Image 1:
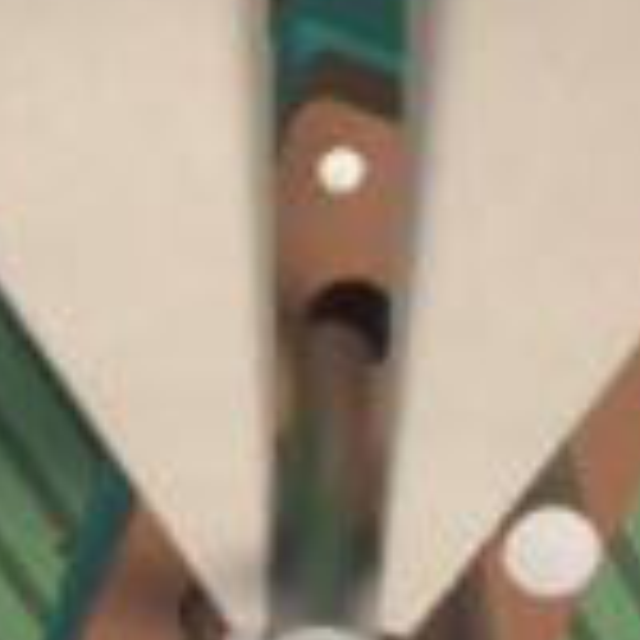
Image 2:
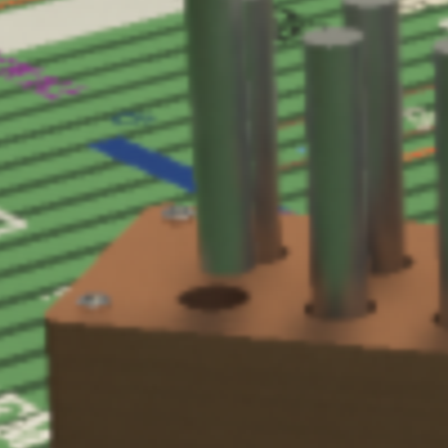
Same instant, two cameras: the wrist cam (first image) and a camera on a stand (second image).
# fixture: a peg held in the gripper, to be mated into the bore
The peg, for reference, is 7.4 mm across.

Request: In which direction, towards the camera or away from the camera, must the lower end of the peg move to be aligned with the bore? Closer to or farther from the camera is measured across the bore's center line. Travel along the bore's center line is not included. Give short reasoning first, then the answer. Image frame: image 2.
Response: Image 2: tip at [228, 265], bore at [213, 297]
Image 1: tip at [330, 360], bore at [351, 324]
Let g be the gap along the axis, d the offset away from image 2's camera, and s the offset to the right in image 2
s ≈ 2.0 mm
In image 2 it looks 3.9 mm out along the axis: 0.94 g + 0.35 d = 3.9
In image 1 it looks -1.9 mm across the axis (right is positive): 1.0 d - 0.07 s = -1.9
Solving: g = 4.8 mm, d = -1.8 mm
Answer: Away
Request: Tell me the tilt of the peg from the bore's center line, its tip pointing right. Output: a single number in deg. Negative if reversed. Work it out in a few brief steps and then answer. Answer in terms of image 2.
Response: Tip at [228, 265]
30 mm back along its center line: [215, 37]
If it were straight, that would be at [220, 37]
The difference has a component of 5.1 px left
At about 8.12 px/mm, that's 5.1 / 8.12 = 0.6 mm
Its back end leans asin(0.6 / 30) = 1° that way, so its tip points right
Answer: +1
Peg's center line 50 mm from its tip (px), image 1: [323, 603]
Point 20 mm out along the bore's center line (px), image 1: [352, 401]
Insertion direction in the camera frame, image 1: [0.11, -0.41, 0.90]
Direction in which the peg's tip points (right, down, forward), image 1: [0.11, -0.40, 0.91]
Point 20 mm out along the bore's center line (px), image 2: [208, 146]
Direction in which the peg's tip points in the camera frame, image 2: [0.04, 0.96, 0.28]
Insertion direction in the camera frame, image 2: [0.02, 0.96, 0.28]
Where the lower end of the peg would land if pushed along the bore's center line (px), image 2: [229, 302]
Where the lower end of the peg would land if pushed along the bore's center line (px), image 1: [331, 343]
